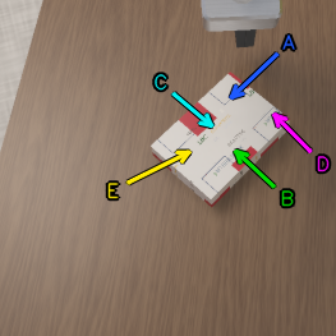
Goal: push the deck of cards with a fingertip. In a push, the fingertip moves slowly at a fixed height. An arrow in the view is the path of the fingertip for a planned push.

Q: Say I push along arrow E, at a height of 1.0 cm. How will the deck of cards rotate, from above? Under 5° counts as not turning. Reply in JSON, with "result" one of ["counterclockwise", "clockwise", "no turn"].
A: {"result": "no turn"}
